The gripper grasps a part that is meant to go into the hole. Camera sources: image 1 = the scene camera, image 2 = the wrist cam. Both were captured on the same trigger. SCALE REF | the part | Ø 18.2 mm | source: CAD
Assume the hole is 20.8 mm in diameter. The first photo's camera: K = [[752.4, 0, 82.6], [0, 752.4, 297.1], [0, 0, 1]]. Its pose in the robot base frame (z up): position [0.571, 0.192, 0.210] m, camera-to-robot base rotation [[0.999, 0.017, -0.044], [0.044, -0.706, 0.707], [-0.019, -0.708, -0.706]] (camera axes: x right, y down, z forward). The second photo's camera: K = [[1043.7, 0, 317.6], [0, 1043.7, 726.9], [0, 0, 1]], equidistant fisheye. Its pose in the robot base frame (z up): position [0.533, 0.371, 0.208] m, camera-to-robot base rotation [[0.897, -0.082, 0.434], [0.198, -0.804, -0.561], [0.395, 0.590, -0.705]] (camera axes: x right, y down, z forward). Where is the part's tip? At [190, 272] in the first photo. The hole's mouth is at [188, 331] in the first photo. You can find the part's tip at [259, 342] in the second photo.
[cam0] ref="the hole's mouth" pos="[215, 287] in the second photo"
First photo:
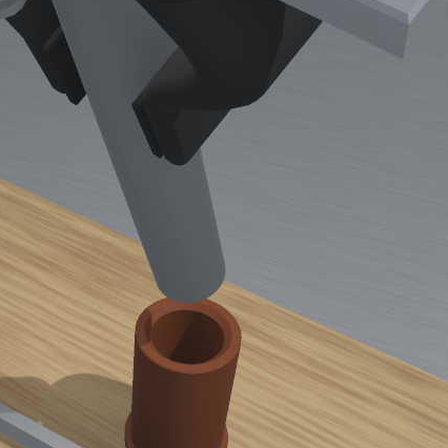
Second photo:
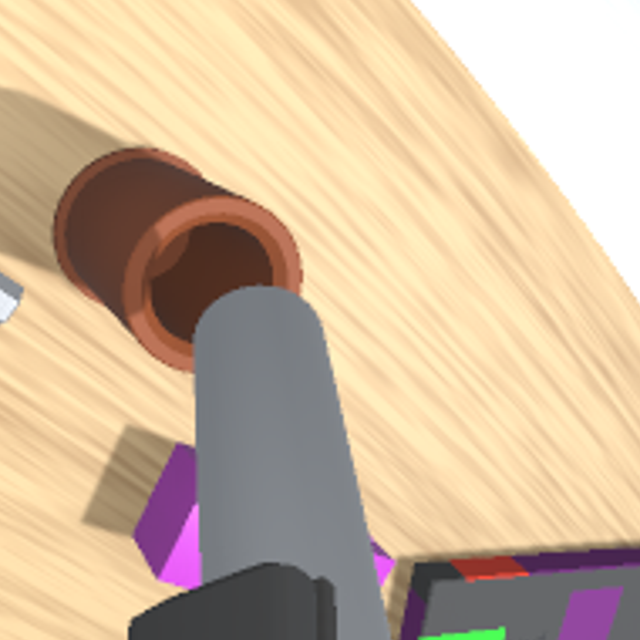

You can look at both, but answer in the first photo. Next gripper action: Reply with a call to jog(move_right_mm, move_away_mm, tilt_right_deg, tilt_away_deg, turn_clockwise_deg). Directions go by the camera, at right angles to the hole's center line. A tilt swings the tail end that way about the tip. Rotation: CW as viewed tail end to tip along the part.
jog(1.3, 2.2, 12, 17, 0)
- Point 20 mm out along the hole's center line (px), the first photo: [194, 280]
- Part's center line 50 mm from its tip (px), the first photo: [153, 144]
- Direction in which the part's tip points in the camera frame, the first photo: [0.27, 0.49, 0.83]
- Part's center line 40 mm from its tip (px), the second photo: [281, 525]
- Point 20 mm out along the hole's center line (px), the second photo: [260, 320]
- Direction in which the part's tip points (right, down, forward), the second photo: [-0.11, -0.78, 0.62]
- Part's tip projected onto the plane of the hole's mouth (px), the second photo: [204, 298]
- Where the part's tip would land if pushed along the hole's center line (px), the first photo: [182, 336]
